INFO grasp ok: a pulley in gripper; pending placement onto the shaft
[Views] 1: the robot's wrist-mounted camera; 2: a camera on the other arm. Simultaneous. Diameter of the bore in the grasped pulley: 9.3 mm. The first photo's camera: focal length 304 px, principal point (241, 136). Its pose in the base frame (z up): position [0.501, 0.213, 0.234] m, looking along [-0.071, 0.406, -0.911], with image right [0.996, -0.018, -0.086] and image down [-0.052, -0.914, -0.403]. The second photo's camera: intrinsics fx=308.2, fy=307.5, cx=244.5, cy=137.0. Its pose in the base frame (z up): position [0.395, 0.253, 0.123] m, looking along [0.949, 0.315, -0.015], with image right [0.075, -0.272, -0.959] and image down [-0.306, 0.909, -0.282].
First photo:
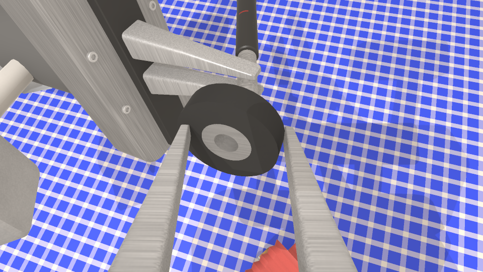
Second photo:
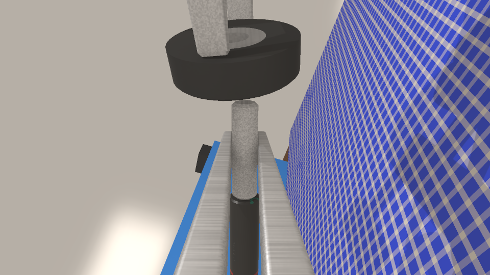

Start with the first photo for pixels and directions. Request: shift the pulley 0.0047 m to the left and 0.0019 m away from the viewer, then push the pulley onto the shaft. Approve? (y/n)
No. That move goes the wrong way. Tilt the pulley's rear end 18° to the right, pivoting on its leading end. Move the pulley 0.0047 m to the right and 0.0019 m away from the viewer. Then push it straight on.

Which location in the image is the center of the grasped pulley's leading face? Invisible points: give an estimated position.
(235, 123)

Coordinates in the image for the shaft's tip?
(247, 107)

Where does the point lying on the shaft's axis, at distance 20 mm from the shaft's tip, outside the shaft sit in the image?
(247, 146)

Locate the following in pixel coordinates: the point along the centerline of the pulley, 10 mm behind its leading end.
(226, 142)

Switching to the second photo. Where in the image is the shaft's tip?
(244, 102)

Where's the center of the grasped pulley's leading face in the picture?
(236, 71)

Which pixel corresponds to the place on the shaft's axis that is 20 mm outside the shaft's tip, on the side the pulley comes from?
(245, 38)

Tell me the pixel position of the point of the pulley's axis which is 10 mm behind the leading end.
(233, 39)

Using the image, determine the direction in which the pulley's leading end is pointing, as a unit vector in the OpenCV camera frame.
[0.08, 0.81, 0.58]

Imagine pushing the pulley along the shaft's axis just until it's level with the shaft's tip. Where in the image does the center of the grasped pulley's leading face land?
(236, 104)

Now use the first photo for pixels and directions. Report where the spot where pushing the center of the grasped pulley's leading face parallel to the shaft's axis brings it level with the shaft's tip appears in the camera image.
(236, 104)

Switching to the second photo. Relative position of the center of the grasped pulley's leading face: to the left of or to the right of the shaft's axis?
Left

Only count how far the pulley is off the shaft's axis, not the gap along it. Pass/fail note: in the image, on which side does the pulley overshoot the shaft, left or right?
Left
